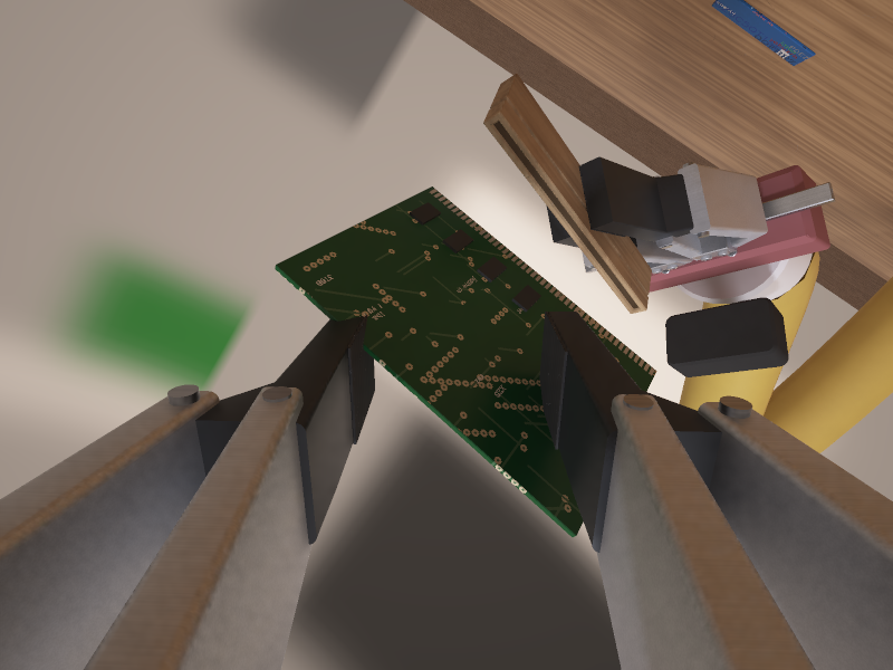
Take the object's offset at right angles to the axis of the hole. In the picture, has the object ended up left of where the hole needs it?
Yes
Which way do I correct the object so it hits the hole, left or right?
right
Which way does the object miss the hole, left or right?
left
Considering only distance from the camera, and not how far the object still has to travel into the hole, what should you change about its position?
Move it farther from the camera
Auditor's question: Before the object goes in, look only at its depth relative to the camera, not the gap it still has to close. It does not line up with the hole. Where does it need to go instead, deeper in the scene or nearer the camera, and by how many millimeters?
Deeper in the scene, 2 mm
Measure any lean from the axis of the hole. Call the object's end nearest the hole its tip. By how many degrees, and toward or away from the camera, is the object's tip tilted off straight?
19 degrees, away from the camera.
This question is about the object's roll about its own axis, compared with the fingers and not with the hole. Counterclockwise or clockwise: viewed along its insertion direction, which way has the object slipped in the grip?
It has slipped clockwise in the grip.
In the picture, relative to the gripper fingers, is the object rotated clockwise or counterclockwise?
It's rotated clockwise.
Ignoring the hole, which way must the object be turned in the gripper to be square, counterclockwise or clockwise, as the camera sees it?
It must be turned counterclockwise in the gripper.
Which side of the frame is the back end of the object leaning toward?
Left
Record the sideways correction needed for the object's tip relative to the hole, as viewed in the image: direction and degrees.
Left, 16°
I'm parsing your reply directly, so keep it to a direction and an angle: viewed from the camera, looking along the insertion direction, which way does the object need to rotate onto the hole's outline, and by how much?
clockwise 30°
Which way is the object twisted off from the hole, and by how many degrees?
Counterclockwise, 30°
